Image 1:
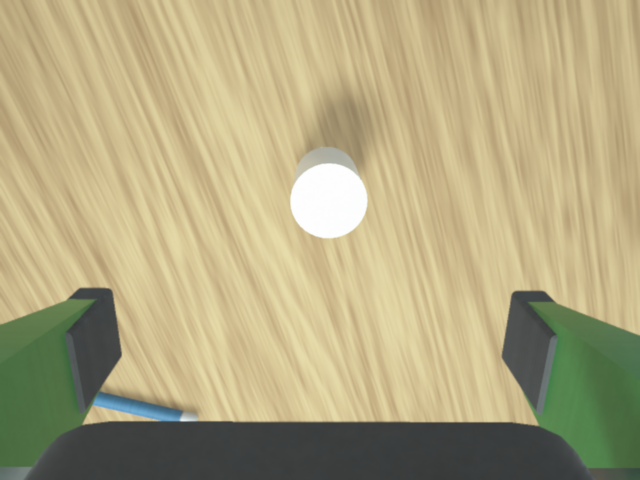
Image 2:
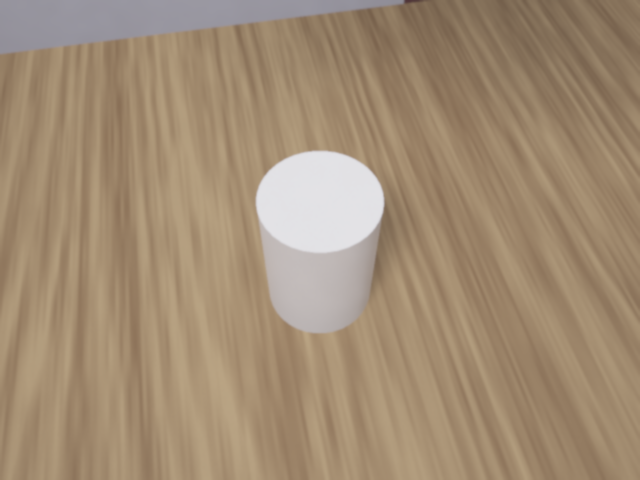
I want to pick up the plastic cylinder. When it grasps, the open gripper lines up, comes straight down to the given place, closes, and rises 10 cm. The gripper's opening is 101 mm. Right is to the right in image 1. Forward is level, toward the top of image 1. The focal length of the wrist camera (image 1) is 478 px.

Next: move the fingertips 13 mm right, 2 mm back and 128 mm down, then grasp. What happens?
It's held firmly, and lifts cleanly.

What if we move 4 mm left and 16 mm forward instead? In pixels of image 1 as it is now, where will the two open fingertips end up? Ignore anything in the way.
(91, 267) and (496, 270)

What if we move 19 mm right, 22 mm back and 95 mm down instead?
(244, 262) and (462, 263)

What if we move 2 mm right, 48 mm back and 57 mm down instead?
(193, 357) and (441, 358)
